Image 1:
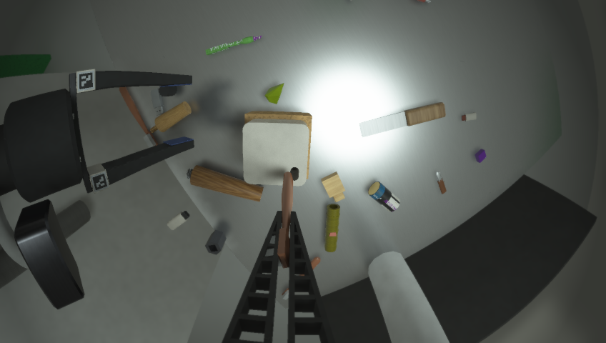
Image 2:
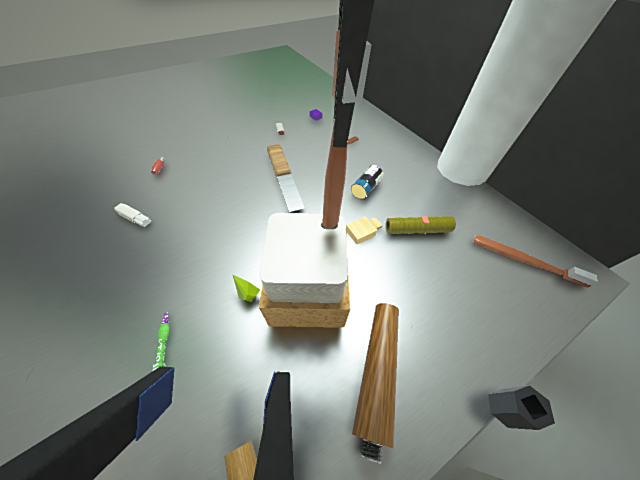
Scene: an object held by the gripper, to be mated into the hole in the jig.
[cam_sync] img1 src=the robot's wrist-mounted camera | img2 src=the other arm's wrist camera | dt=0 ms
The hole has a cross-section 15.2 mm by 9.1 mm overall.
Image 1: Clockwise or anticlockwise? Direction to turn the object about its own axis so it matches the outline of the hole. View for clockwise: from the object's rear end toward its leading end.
clockwise

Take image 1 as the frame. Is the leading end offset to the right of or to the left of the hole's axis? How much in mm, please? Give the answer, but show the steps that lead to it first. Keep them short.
Leading end at (288, 176), hole at (294, 173)
Gap along the axis ≈ 7.8 mm
Pushed straight in, it lands at (288, 174)
Its miss has a component of 5.7 px to the left
Scale that way ≈ 0.95 px/mm
Offset = 5.7 / 0.95 = 6.0 mm
Answer: left, 6.0 mm

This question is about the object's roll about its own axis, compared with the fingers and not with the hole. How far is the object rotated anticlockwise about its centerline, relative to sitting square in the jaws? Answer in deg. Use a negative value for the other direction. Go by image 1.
17

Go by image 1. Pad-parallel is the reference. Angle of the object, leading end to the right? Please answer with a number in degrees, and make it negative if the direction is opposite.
0
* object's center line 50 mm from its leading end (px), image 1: (287, 199)
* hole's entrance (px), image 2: (329, 225)
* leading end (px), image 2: (330, 224)
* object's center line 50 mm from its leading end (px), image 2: (335, 176)
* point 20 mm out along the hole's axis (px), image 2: (330, 209)
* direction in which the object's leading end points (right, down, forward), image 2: [-0.03, 0.58, 0.82]
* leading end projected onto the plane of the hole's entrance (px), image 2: (329, 230)

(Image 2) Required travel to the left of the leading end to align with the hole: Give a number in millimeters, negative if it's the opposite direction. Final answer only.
0.7
